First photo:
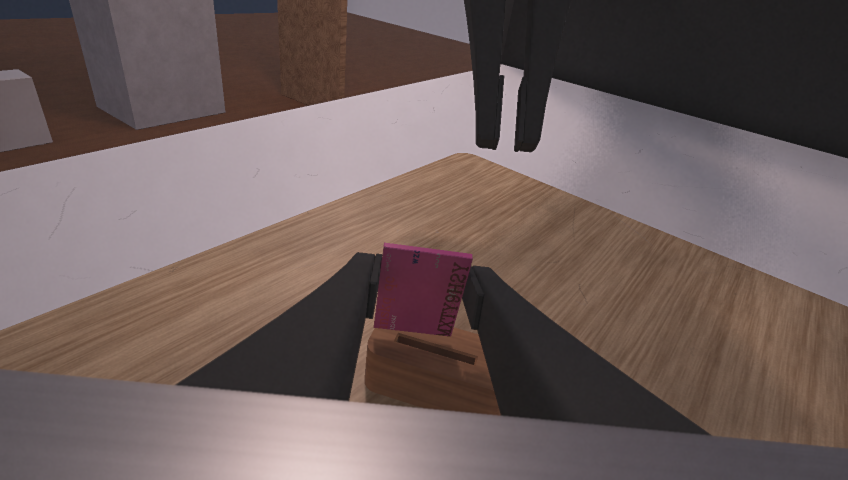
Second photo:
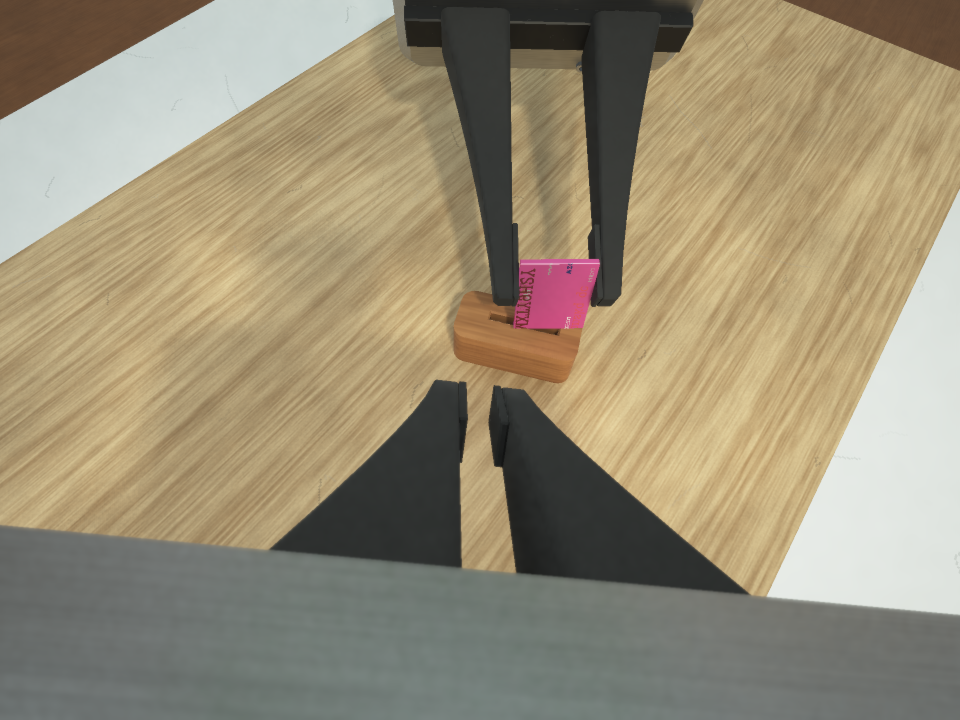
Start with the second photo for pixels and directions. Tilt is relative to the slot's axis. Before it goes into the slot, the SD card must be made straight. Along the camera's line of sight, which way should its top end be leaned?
Toward the camera
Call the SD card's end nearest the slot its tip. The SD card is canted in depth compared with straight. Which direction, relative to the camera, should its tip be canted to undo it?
Away from the camera
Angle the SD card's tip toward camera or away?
away
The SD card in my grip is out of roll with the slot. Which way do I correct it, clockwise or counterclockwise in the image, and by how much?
Clockwise, by 15°.
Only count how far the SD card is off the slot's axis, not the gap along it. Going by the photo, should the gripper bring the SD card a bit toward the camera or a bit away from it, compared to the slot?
A bit away from the camera, 1 mm.
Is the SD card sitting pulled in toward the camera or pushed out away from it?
Pulled in toward the camera, 1 mm.
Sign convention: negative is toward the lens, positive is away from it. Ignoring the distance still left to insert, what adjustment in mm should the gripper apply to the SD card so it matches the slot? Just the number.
1
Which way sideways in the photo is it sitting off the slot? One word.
right
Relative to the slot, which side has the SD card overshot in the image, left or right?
Right
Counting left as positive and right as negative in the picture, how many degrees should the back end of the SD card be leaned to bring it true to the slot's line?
-3°
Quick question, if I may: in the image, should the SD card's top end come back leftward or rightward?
It should come back 3° rightward.
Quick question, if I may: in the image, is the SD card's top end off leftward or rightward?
It is off 3° leftward.
